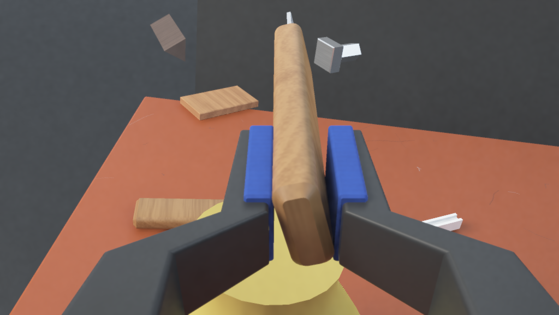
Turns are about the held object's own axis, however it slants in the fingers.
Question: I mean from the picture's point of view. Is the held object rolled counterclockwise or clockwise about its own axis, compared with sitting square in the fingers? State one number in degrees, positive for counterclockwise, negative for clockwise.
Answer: 14
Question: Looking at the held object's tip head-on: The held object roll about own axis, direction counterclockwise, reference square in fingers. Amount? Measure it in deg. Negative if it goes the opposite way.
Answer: -14
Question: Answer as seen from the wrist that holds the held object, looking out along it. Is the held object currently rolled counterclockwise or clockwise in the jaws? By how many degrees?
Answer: counterclockwise, 14°
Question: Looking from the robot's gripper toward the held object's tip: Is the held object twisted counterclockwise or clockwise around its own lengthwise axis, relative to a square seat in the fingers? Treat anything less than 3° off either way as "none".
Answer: counterclockwise
